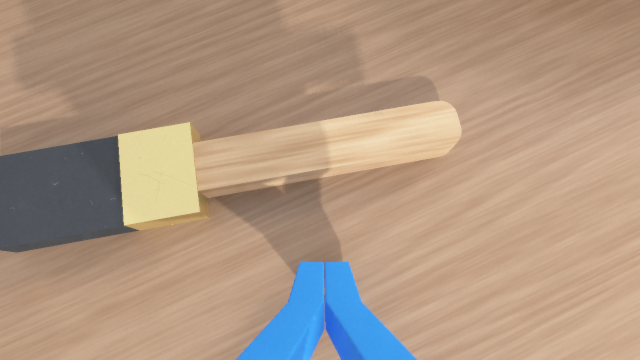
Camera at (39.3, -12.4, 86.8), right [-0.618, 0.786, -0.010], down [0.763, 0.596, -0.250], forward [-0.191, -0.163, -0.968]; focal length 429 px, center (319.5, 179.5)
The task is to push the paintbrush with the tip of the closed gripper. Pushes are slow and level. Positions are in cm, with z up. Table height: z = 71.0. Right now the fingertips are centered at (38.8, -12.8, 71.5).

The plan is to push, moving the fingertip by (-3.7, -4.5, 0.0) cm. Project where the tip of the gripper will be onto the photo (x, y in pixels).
(290, 122)

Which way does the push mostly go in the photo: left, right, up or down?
up

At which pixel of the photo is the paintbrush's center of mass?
(204, 170)

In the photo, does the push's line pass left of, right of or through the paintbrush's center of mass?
Right of it

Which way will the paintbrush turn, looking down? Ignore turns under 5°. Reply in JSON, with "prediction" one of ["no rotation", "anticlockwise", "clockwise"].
{"prediction": "anticlockwise"}

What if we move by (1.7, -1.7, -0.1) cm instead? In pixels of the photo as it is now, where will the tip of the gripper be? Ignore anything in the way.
(257, 283)

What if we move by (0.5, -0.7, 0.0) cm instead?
(300, 273)
